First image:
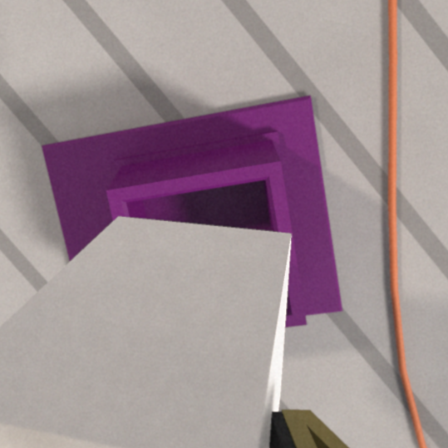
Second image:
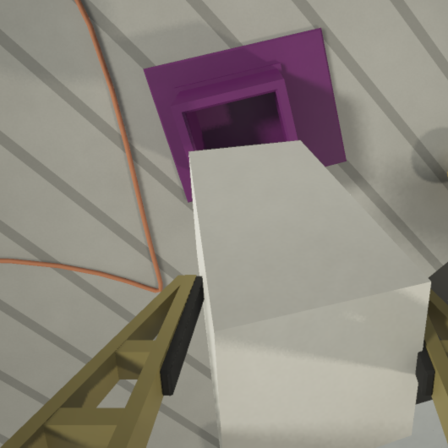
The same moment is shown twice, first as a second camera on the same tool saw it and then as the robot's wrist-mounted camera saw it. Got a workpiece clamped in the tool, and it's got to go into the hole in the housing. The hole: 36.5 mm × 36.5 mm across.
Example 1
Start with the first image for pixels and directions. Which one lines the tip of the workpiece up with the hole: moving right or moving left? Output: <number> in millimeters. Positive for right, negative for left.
1.3
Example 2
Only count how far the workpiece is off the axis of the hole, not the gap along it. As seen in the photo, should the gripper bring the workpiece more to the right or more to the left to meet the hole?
It should bring it more to the right.
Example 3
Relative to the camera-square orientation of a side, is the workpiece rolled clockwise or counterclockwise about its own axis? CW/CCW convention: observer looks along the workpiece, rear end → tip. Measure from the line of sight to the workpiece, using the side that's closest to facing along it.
counterclockwise
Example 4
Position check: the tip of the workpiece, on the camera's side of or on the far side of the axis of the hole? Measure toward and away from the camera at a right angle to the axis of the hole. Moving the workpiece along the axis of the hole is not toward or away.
camera's side
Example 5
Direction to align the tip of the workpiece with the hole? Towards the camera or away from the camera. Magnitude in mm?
4.4 mm away
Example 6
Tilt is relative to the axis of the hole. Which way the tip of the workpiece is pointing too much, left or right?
It points too much to the right.
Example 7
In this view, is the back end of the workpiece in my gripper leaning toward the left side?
Yes
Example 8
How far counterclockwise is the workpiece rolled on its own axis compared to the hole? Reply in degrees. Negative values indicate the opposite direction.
-12
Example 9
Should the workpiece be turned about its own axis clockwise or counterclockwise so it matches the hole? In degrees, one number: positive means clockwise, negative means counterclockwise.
-12
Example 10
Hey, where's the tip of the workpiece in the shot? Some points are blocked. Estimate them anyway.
(198,305)
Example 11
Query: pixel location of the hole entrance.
(206,257)
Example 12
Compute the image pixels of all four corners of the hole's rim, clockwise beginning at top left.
(125,203), (265,180), (287,312), (153,328)
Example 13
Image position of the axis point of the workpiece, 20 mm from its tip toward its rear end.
(177,352)
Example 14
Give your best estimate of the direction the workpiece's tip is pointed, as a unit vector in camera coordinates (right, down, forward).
[0.30, -0.21, 0.93]
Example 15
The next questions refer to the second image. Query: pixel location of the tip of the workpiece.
(248,196)
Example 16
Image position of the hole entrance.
(242,145)
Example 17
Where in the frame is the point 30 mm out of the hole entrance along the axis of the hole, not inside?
(243,174)
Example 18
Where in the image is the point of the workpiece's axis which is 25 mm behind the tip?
(266,239)
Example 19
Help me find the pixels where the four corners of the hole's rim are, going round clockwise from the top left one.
(184,114), (275,91), (295,173), (210,195)
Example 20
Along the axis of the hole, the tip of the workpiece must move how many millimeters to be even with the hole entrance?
37.1 mm
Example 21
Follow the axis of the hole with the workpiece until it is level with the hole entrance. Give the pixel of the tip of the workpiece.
(245,155)
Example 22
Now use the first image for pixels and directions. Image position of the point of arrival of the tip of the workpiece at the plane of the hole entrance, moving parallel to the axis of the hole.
(202,241)
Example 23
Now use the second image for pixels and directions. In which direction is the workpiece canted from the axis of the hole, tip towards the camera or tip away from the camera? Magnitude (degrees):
1 degree towards
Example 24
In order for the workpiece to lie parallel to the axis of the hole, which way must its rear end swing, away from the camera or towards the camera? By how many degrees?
1 degree towards
